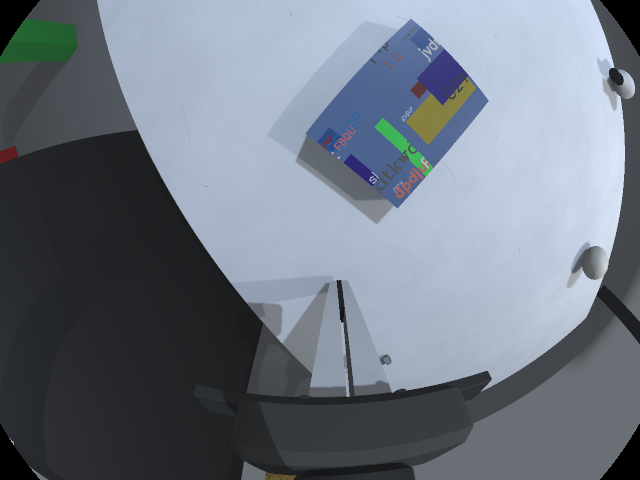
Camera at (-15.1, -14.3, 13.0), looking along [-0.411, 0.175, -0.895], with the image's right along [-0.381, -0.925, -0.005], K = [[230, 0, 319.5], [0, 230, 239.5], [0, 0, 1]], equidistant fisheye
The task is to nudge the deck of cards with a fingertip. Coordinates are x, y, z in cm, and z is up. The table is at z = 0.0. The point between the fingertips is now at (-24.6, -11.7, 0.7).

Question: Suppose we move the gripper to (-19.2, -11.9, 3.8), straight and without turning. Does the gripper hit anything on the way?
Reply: No.

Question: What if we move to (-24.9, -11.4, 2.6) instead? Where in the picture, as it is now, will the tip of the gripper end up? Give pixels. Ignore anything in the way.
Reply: (337, 311)
